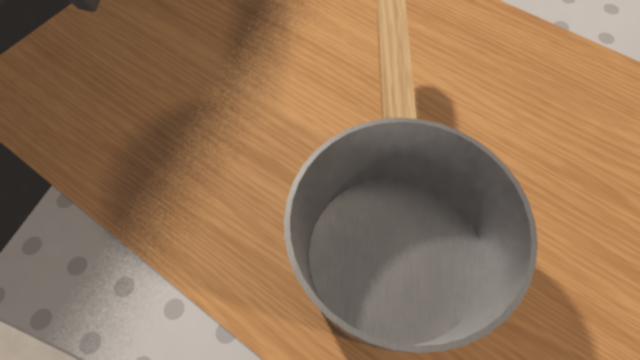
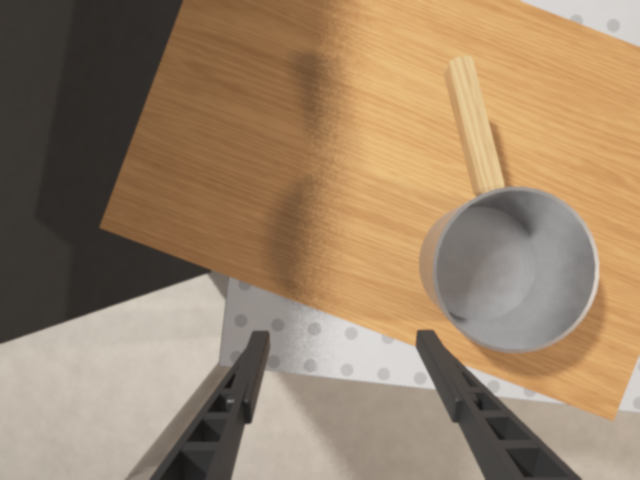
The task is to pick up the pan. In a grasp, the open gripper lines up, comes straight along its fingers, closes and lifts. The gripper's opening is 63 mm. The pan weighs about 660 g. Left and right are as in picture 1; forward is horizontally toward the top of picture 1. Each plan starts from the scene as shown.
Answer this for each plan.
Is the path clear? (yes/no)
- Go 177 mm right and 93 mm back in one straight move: yes
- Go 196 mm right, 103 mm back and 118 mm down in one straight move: yes
